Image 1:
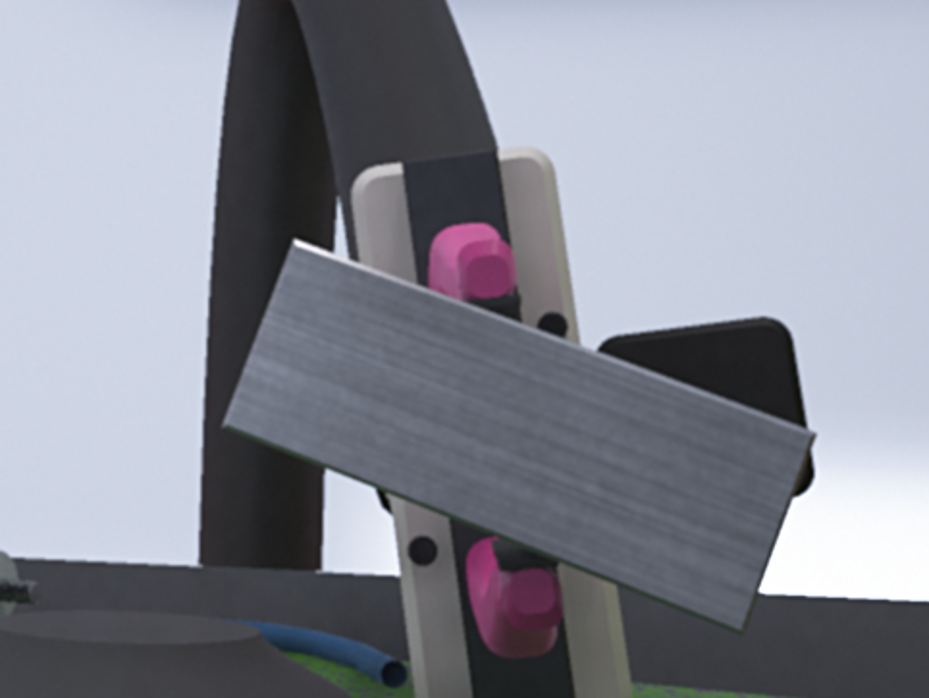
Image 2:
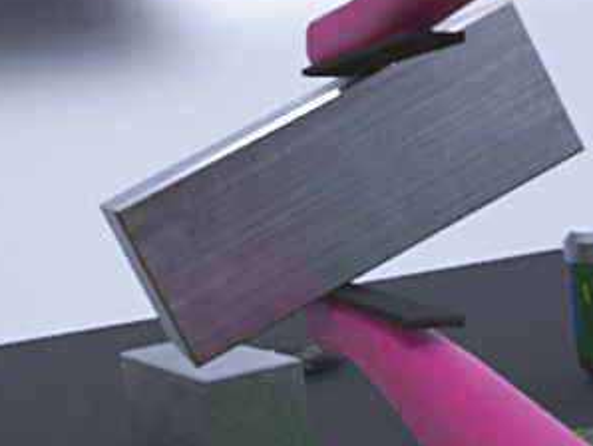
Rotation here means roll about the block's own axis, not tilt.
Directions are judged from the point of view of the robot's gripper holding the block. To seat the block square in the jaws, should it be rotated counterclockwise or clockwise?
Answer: Clockwise
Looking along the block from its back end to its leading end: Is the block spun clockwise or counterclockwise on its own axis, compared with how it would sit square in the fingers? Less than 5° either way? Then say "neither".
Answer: Counterclockwise
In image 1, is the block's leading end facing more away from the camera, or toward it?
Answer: Toward
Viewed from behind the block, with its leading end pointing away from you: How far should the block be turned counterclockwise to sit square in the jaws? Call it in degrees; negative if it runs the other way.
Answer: -28
